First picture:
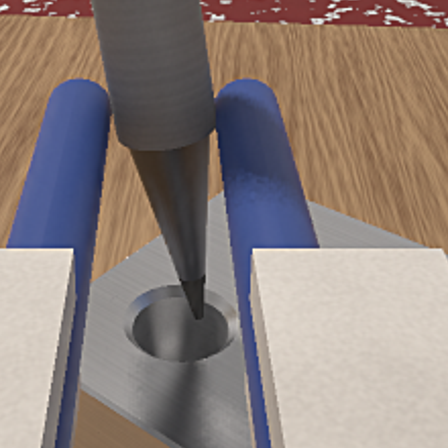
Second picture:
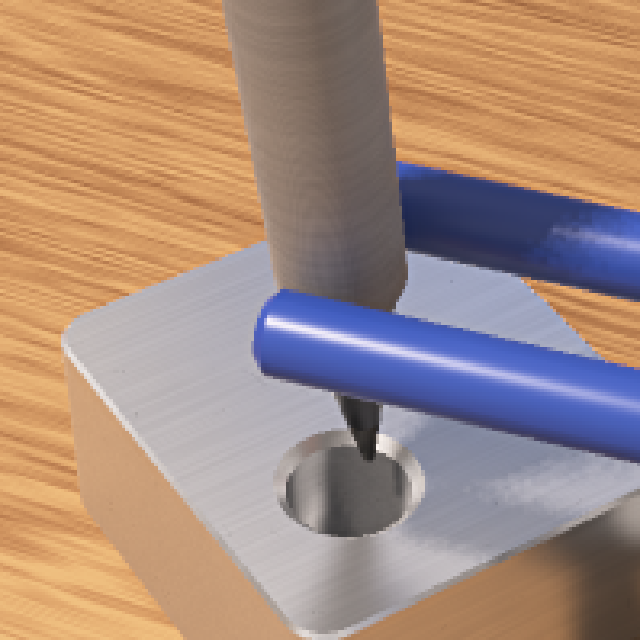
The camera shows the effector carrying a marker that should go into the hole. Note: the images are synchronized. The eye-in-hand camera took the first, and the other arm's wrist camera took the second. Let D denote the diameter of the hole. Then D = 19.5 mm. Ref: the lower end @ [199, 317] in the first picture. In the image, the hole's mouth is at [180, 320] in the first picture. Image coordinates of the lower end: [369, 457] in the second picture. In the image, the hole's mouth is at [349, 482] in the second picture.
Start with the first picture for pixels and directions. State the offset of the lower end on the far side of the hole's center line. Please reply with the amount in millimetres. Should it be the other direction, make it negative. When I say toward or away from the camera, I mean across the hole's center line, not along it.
-1.9

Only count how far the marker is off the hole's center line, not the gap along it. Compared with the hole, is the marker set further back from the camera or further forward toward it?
Further forward

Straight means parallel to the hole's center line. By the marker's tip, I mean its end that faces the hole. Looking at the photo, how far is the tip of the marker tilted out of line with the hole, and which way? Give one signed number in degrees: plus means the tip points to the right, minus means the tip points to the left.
9°

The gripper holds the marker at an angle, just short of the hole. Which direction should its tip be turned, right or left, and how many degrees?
Left, 9 degrees

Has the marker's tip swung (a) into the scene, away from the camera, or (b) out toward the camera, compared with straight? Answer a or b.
b

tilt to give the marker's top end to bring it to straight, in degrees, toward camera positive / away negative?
+3°

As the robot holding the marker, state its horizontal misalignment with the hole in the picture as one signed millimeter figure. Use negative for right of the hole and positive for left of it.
-3.6 mm

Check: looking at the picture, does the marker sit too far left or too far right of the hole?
Too far right
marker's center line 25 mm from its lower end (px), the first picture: [180, 206]
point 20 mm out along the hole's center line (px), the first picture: [181, 237]
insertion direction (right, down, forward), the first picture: [0.00, 0.91, 0.41]
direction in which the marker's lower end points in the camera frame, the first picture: [0.15, 0.93, 0.34]
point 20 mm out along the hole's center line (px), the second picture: [350, 387]
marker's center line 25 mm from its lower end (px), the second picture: [353, 352]
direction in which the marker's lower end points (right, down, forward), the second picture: [0.10, 0.52, 0.85]
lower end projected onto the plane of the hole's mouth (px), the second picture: [368, 469]
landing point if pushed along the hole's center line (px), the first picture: [198, 327]

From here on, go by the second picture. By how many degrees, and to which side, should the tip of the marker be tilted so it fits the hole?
6° to the left

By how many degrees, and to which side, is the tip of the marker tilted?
6° to the right
